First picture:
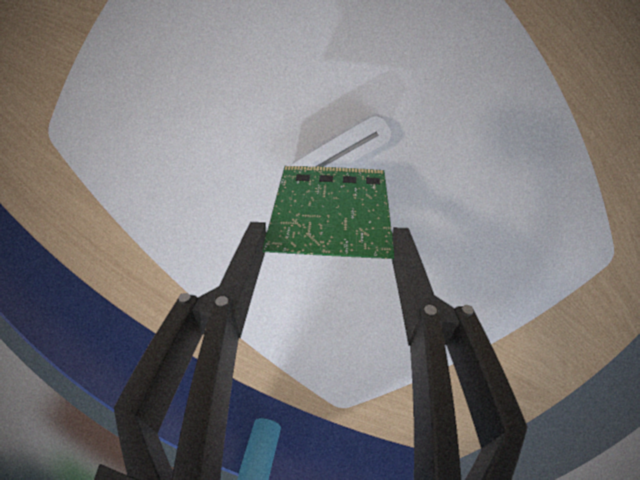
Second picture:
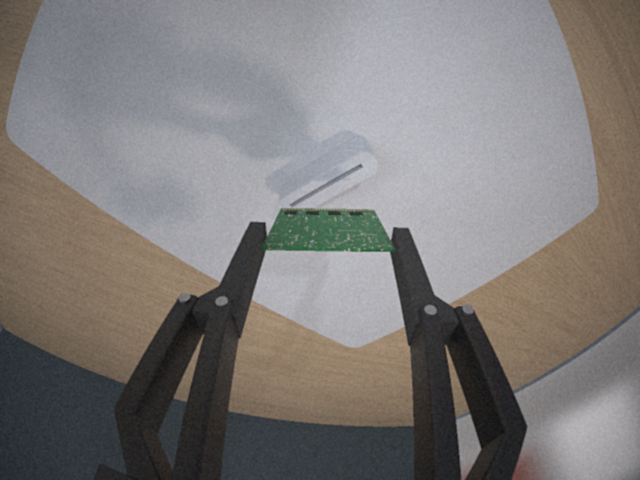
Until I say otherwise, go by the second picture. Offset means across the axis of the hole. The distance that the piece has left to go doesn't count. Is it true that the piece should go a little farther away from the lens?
Yes

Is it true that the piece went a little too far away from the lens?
No

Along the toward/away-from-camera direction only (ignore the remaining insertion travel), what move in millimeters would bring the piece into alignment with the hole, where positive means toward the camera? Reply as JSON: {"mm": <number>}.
{"mm": -1.3}

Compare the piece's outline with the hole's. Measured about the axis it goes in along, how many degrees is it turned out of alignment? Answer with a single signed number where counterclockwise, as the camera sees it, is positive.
-34.5 degrees

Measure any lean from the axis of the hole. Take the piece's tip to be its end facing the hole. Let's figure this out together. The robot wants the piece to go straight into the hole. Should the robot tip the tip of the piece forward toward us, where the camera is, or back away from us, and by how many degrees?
Forward toward us, 21.8 degrees.

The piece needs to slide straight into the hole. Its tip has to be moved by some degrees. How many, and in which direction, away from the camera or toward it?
21.8 degrees, toward the camera.
